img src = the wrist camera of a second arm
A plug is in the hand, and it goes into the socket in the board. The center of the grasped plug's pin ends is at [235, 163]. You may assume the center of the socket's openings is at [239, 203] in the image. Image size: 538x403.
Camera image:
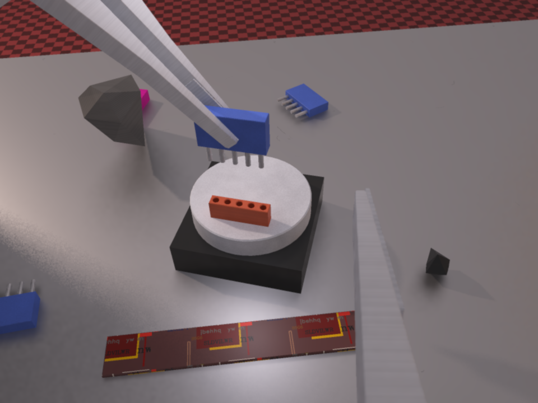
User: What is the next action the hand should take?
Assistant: It's lined up and straight, so slide it straight in.
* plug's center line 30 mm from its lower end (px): [231, 122]
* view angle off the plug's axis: 49.2°
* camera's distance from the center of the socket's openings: 31.8 cm
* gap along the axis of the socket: 35 mm
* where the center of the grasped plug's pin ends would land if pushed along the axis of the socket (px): [239, 203]
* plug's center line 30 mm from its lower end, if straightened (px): [231, 122]
